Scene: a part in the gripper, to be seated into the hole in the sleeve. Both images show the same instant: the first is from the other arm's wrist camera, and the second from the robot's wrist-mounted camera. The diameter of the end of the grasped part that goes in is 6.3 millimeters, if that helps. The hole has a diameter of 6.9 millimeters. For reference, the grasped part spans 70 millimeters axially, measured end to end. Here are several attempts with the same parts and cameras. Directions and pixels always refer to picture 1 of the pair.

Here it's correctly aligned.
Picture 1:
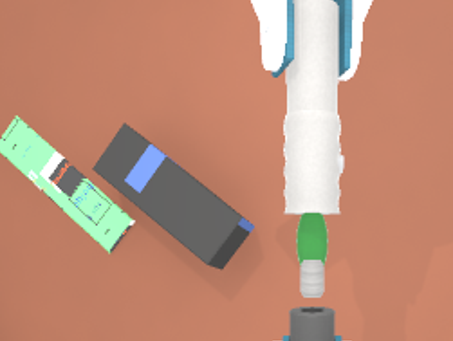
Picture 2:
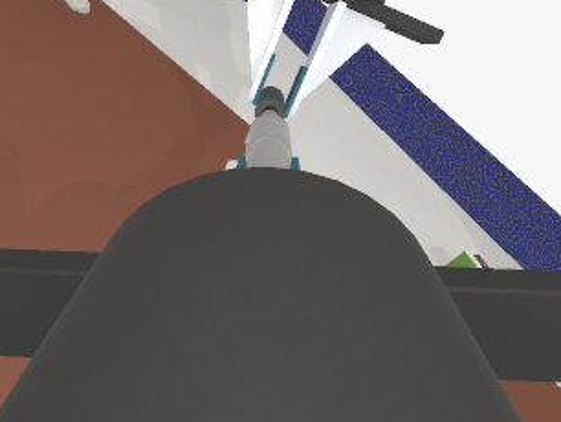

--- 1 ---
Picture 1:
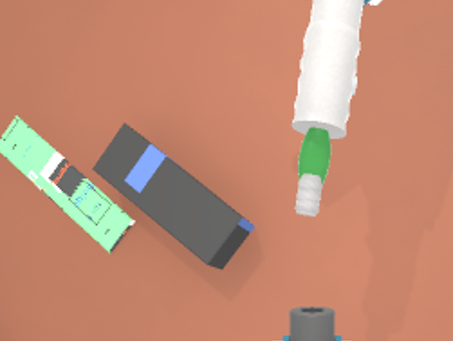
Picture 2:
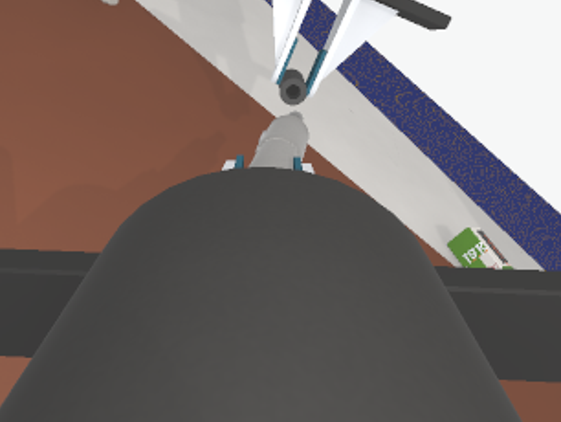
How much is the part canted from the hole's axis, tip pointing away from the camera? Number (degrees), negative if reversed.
-3
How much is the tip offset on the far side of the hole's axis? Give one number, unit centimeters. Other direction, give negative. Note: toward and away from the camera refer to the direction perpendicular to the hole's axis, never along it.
0.43
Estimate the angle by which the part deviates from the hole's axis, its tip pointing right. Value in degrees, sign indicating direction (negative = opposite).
-9
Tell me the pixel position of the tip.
(305, 214)
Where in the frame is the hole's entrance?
(312, 310)
